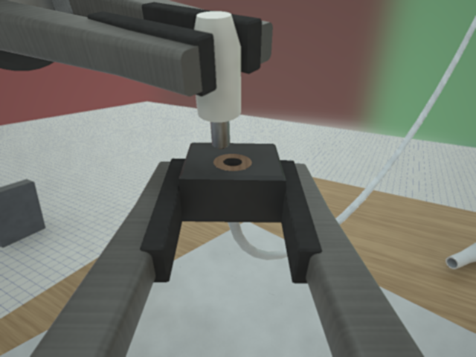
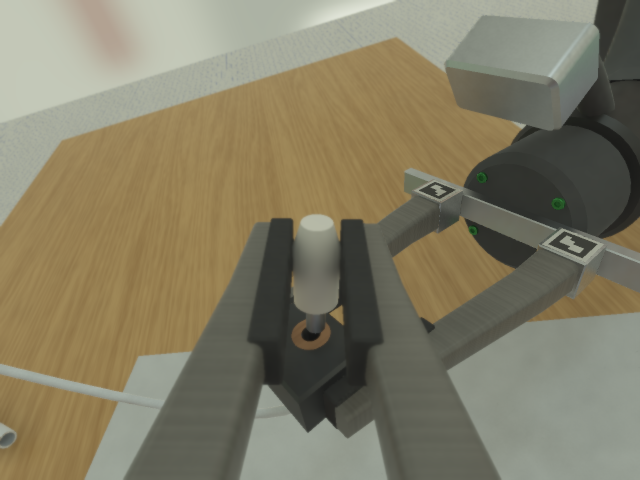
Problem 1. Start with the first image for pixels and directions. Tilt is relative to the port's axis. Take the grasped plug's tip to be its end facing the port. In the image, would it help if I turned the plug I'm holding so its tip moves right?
No

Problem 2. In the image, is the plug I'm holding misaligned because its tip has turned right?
Yes

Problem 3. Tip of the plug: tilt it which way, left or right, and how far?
2.2° to the left

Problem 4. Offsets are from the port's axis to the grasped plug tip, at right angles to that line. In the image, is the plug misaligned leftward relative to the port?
Yes

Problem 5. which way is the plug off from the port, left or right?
left

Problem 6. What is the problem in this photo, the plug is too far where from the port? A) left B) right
A

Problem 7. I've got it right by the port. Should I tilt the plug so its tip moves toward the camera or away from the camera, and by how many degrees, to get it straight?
Tip toward the camera, 9.6°
